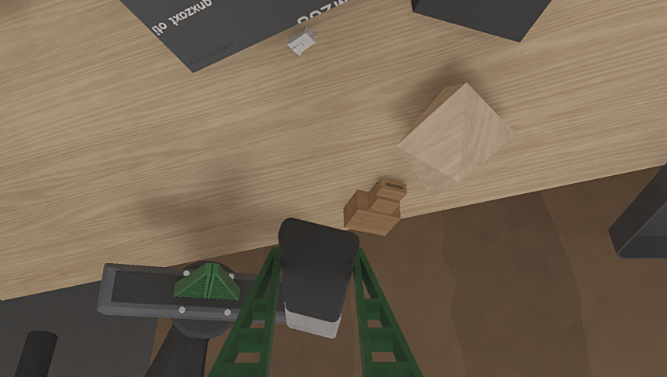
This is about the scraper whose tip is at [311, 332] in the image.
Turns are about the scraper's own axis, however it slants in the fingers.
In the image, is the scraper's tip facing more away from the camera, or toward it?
away

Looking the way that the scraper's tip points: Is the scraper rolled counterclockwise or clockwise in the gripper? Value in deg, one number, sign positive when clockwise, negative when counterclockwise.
14

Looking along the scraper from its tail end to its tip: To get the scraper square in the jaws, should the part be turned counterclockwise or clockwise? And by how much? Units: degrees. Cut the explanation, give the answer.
counterclockwise, 14 deg

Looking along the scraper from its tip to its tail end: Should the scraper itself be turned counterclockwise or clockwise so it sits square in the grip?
clockwise

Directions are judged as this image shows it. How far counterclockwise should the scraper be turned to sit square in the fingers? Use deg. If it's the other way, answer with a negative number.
14
